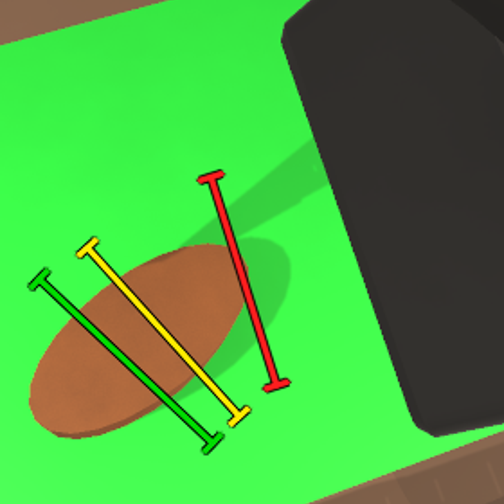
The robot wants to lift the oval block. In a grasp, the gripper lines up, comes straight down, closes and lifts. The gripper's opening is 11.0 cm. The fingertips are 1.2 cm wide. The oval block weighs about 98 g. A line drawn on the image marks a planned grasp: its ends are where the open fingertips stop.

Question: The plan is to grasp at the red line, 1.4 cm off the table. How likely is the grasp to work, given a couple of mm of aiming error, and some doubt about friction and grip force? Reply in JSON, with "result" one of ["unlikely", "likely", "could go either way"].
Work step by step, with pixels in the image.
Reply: Open fingertips: (210, 177) and (276, 385)
Way in: clear.
The fingers overlap it by 0.7 cm from their tips.
They meet a corner or a slope.
That's too steep for friction to hold.
Answer: {"result": "unlikely"}
